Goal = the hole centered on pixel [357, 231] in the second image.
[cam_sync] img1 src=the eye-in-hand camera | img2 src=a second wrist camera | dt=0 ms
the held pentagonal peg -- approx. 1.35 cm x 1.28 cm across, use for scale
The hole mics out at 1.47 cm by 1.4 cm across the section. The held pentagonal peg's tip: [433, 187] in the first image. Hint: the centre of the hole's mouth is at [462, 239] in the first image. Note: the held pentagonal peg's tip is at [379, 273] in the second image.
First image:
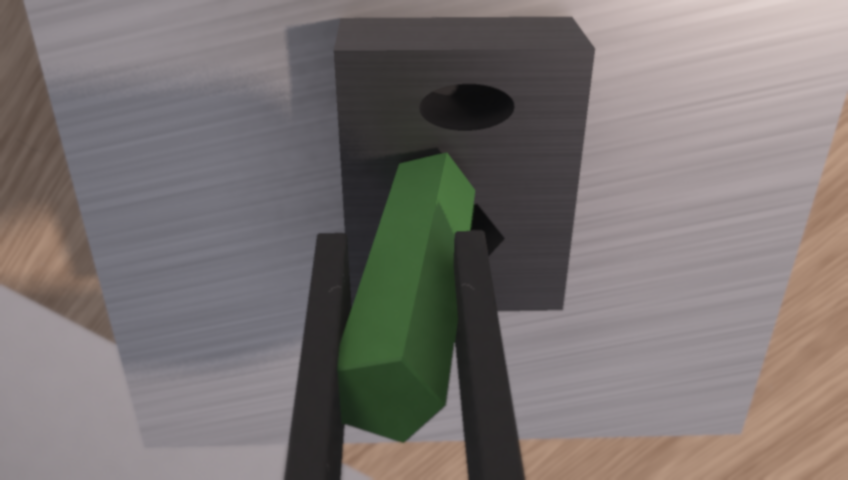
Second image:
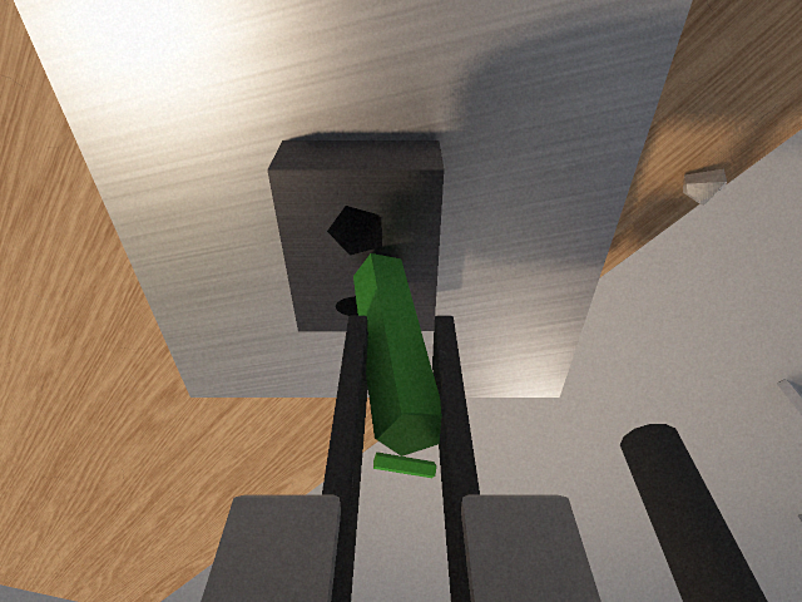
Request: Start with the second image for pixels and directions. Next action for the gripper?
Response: Swing the held pentagonal peg's back end 9 degrees to the left, pivoting on its tip. Move the held pentagonal peg 6.8 mm to the left and 11.0 mm toward the viewer. Then push it straight in.
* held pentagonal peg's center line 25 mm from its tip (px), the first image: [414, 270]
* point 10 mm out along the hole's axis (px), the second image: [354, 253]
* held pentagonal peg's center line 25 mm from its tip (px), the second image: [392, 337]
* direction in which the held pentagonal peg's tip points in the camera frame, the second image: [-0.15, -0.62, 0.77]
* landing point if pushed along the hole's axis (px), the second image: [379, 268]
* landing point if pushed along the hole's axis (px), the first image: [433, 181]

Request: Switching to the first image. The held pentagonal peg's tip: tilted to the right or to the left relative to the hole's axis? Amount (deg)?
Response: right, 9 degrees

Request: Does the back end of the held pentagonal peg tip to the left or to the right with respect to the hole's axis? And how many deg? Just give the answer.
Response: left, 9 degrees
